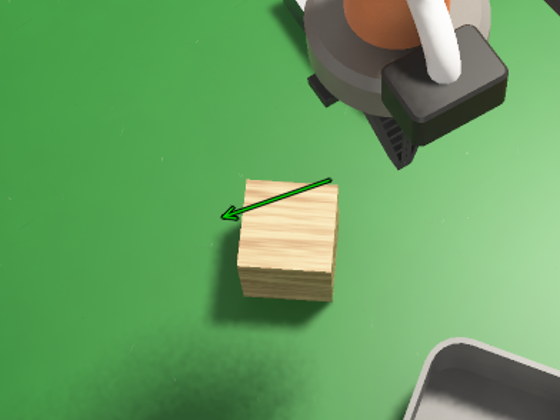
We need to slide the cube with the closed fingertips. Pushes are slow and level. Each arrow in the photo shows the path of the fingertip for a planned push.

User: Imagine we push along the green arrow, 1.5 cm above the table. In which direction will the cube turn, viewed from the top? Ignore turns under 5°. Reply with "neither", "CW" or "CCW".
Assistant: CCW
